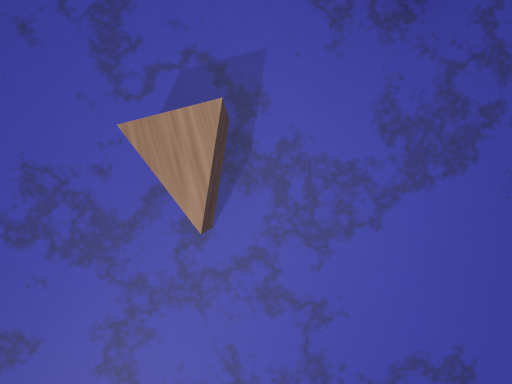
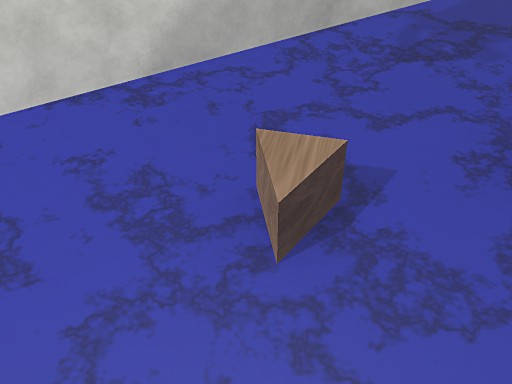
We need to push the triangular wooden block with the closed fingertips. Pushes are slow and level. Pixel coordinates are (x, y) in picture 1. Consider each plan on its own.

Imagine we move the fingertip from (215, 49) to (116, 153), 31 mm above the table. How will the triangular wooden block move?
It slides, and turns counterclockwise by about 25° (seen from above).

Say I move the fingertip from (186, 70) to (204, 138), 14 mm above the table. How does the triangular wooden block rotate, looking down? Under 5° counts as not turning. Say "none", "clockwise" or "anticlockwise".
clockwise
